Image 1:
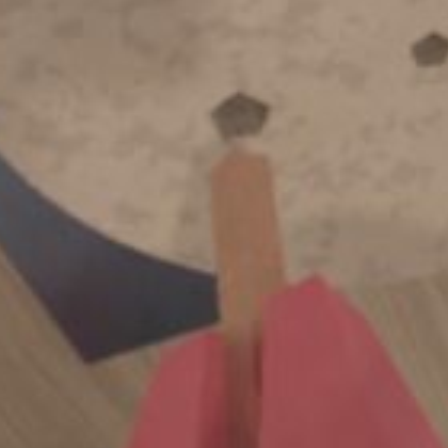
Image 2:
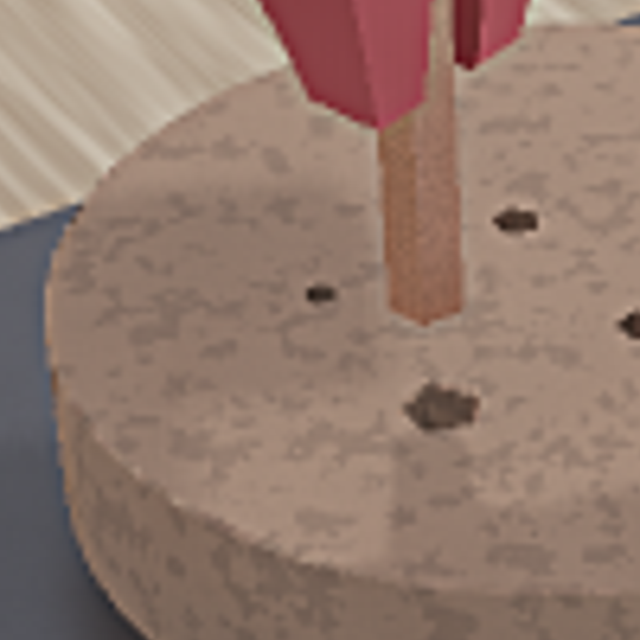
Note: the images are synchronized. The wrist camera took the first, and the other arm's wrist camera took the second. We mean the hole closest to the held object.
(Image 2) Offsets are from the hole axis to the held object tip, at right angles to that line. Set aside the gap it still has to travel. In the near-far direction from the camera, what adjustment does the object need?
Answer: Move it nearer the camera.
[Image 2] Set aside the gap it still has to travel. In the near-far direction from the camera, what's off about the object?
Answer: It's too far from the camera.
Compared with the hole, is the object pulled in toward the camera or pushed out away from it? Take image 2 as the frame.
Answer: Pushed out
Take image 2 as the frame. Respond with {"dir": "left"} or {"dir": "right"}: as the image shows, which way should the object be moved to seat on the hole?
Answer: {"dir": "right"}
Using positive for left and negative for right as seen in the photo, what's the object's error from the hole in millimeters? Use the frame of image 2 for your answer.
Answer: +1.0 mm
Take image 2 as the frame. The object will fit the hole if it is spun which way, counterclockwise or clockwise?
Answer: clockwise
